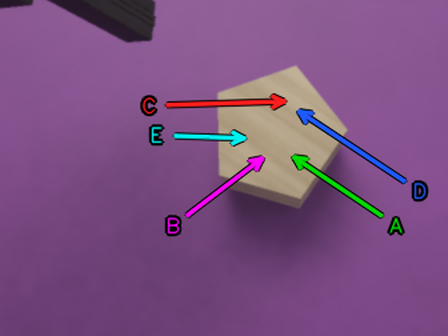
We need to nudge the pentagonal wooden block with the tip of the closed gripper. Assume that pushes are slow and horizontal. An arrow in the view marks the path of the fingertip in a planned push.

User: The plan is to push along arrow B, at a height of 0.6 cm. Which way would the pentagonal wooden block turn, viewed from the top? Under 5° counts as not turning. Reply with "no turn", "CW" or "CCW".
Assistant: no turn
